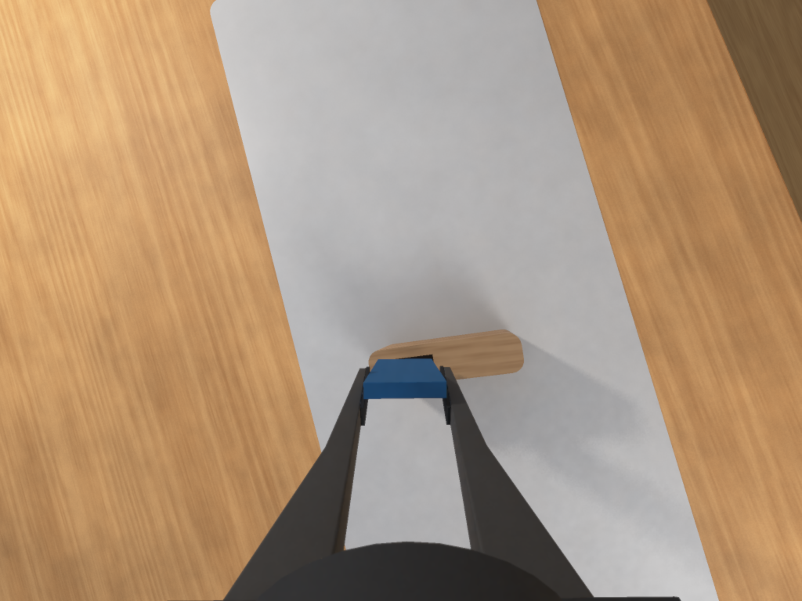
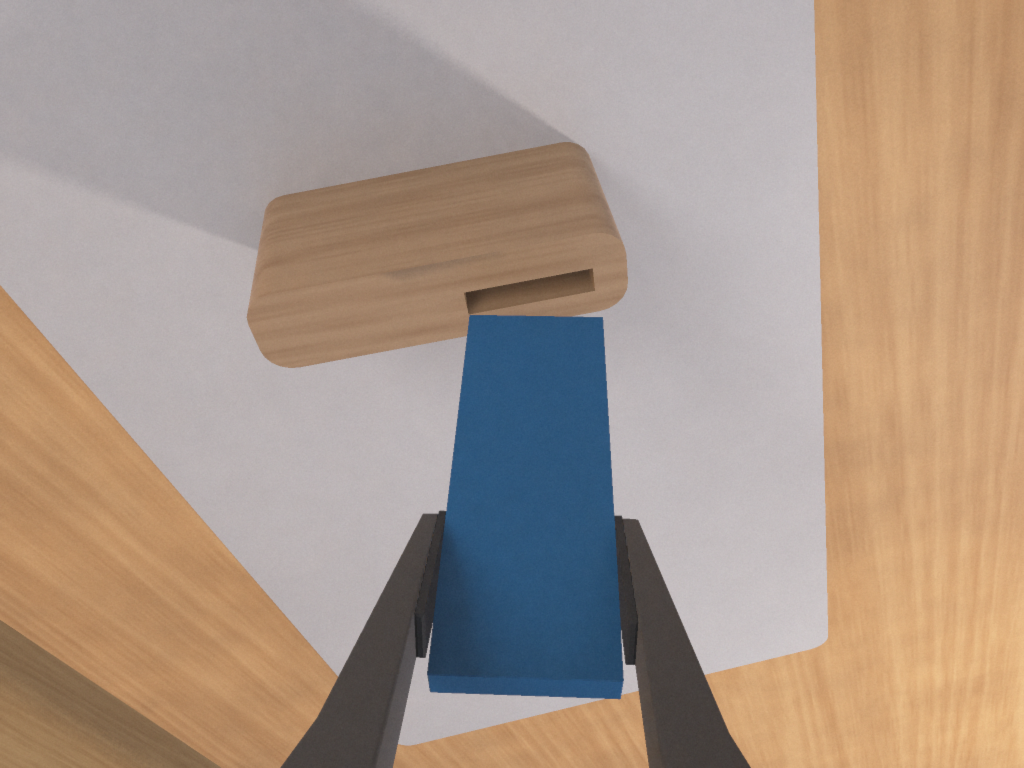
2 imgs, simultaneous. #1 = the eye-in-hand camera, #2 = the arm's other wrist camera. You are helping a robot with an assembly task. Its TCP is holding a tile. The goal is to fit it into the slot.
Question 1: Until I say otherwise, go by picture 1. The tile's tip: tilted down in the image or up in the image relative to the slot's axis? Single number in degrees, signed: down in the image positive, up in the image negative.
1.2
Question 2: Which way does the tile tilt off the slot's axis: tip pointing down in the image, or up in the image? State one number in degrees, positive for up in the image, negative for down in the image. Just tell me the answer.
-1.2
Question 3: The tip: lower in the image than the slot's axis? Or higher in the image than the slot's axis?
higher
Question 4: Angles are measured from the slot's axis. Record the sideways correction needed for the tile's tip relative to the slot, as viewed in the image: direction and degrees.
Right, 9.2°
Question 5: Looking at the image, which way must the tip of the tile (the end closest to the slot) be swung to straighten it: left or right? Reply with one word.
right
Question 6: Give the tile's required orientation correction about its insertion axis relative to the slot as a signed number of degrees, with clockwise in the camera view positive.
-7.4°
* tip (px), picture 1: (404, 364)
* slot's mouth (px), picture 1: (407, 363)
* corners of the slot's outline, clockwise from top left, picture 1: (381, 360), (432, 354), (434, 365), (383, 372)
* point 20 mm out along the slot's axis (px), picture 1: (402, 367)
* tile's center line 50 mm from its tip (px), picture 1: (404, 375)
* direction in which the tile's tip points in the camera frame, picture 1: [0.01, 0.04, 1.00]
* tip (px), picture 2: (535, 325)
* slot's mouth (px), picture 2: (530, 291)
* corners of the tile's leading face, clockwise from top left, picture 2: (469, 314), (603, 316), (601, 336), (470, 334)
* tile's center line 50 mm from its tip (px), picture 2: (531, 487)
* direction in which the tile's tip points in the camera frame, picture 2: [0.04, -0.69, 0.72]
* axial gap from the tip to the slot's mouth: 12.4 mm
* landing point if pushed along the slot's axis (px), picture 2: (529, 294)
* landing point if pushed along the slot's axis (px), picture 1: (407, 361)
